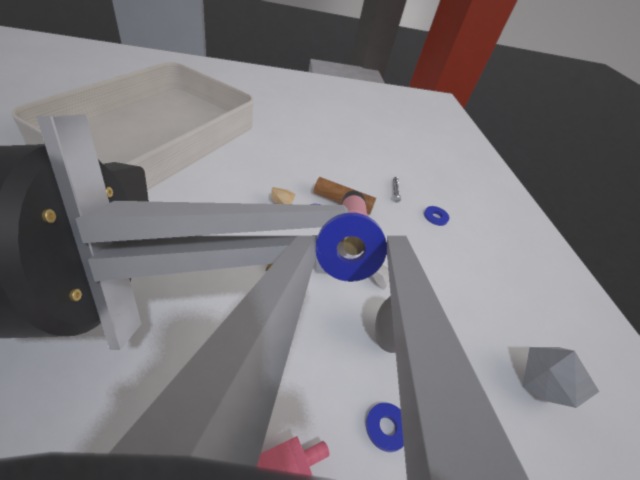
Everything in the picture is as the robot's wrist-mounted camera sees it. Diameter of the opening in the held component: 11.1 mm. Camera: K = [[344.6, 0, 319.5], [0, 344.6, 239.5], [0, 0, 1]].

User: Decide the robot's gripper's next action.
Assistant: Tilt the held component's tail end 3.1 deg left, pivoting on its leading end. Move the held component 1 mm right. Then guide it straight on.
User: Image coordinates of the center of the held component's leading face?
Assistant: (350, 245)
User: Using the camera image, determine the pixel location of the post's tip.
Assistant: (354, 245)
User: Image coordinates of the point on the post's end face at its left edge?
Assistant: (343, 245)
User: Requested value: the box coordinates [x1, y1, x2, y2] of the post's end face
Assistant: [343, 235, 364, 255]
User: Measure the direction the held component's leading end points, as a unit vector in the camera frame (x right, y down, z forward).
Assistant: [0.03, -0.36, 0.93]
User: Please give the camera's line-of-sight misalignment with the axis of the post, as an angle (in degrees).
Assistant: 22.2
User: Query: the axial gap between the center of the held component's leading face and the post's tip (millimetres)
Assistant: 2
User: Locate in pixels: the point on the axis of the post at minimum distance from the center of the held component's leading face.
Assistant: (354, 247)
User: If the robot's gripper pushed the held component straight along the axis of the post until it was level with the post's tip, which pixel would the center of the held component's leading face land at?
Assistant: (350, 243)
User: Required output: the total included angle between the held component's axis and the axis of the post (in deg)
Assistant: 3.1
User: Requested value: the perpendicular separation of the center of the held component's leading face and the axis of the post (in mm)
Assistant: 2
